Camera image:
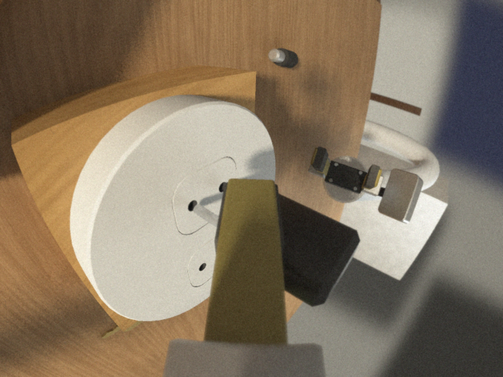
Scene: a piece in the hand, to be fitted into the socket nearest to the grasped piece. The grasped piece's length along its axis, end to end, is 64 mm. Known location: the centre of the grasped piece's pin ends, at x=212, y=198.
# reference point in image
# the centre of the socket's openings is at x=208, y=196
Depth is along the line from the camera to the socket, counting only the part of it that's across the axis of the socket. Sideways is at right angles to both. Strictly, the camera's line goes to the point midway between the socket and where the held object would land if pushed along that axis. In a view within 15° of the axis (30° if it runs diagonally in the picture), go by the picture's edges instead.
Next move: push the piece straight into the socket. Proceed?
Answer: Yes. It's lined up and straight, so guide it straight in.
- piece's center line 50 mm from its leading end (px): x=310, y=253
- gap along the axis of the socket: 2.5 mm
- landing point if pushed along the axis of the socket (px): x=208, y=196
